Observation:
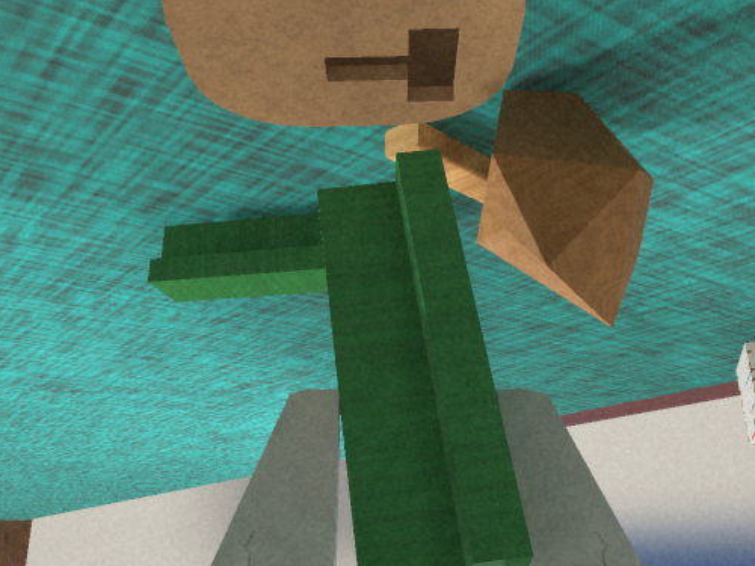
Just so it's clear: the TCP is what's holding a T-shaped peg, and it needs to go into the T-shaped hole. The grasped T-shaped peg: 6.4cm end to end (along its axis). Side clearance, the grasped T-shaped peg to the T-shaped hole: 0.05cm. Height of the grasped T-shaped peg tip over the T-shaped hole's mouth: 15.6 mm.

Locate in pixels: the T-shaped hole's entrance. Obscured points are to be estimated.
(391, 68)
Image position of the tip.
(377, 194)
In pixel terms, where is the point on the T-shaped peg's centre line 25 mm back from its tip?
(398, 321)
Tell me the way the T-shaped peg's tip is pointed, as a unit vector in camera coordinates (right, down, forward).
[-0.12, -0.78, 0.61]
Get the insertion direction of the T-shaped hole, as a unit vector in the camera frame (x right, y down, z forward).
[0.00, -0.92, 0.40]
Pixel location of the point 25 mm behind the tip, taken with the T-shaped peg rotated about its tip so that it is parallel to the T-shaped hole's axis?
(378, 337)
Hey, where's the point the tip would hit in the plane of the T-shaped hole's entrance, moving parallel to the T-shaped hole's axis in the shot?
(376, 114)
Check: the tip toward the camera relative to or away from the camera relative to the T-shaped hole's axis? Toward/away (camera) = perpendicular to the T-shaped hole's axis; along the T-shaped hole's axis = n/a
away
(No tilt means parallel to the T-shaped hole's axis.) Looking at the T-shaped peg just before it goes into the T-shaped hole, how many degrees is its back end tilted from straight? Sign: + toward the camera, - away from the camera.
+14°
